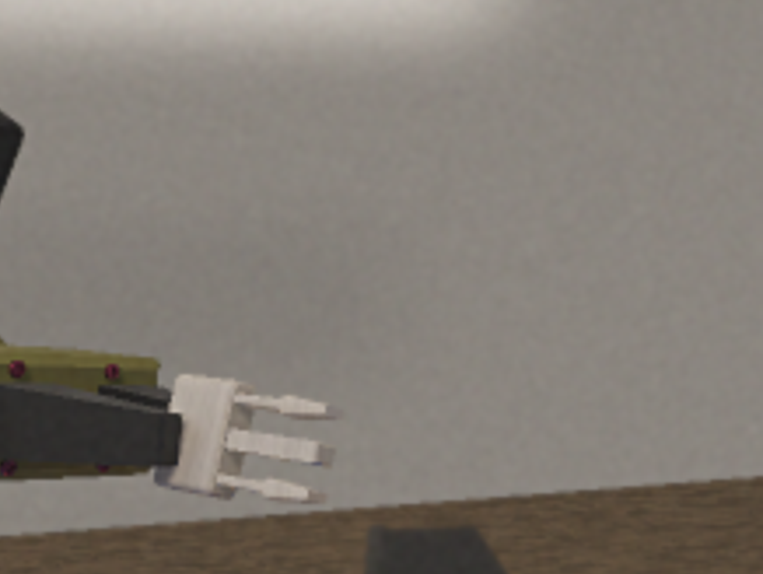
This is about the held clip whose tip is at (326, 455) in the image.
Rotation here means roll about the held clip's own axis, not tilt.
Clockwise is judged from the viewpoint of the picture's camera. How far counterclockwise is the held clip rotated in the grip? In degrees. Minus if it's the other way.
-11

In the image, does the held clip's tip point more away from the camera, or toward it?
toward

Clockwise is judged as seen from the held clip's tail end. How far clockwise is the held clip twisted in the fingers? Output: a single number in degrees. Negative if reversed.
-11

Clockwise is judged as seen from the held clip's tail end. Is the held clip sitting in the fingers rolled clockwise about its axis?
no
